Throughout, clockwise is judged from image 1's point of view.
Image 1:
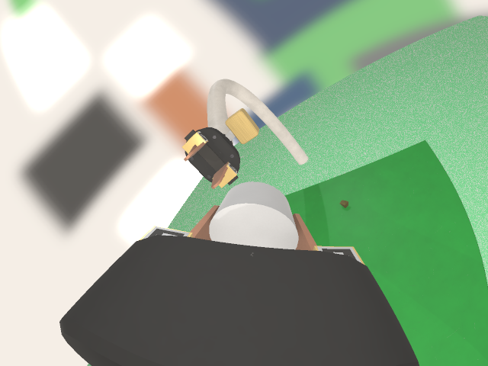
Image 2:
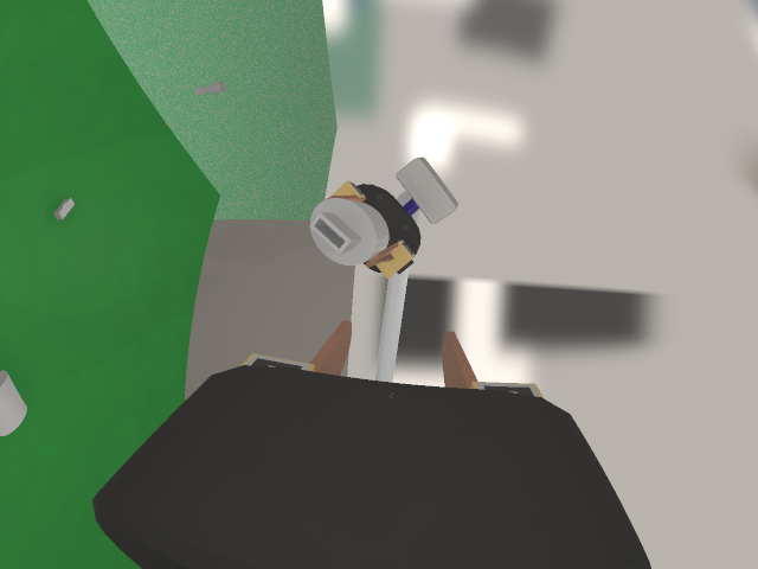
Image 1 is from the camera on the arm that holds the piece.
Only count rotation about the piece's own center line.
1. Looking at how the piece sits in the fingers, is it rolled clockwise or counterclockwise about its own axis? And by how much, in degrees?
8° clockwise
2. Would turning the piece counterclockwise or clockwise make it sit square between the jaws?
Counterclockwise
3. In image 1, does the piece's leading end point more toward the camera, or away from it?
Away
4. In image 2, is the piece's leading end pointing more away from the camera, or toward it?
Toward
